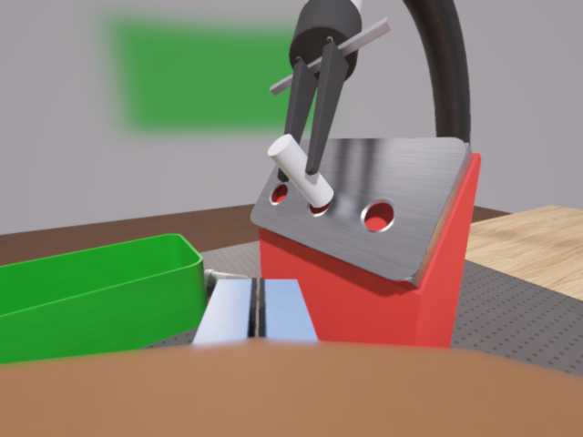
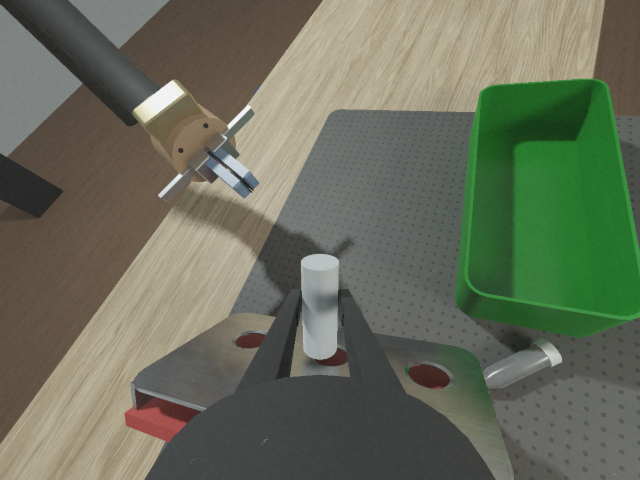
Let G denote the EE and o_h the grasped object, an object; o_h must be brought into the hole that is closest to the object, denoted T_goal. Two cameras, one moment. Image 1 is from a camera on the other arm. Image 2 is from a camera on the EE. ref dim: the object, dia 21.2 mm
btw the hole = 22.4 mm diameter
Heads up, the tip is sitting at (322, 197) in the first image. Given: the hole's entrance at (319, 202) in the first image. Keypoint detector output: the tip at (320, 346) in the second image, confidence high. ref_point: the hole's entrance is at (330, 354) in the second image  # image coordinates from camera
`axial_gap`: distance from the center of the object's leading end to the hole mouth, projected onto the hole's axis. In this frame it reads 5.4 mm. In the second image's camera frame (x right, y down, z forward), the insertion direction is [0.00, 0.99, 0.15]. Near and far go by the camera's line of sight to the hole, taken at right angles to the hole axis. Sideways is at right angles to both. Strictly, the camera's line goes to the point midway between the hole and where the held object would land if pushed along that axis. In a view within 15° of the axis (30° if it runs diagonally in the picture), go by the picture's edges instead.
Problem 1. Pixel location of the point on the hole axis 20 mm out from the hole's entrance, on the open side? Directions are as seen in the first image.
(305, 191)
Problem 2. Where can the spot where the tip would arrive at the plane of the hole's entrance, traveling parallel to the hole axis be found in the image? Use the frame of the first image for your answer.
(325, 200)
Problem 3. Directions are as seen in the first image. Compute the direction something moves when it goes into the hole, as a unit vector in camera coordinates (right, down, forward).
[0.64, 0.41, 0.65]
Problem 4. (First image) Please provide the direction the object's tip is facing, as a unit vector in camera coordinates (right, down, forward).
[0.58, 0.60, 0.56]
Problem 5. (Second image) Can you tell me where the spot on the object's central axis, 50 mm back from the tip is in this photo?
(319, 276)
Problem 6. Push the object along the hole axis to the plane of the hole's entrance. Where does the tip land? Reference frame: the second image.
(320, 354)
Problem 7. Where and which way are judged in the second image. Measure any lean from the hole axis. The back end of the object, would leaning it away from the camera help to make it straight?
Yes
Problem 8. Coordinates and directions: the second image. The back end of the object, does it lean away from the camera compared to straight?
No
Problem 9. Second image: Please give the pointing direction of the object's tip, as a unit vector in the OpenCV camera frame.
[0.00, 0.93, 0.36]
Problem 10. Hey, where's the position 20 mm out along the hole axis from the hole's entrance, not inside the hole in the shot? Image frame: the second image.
(330, 324)
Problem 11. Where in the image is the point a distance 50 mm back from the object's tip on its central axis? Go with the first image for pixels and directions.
(287, 154)
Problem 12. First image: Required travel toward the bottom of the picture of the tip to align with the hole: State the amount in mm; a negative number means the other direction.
4.5
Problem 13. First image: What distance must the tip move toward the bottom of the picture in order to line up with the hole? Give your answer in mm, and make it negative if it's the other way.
4.5
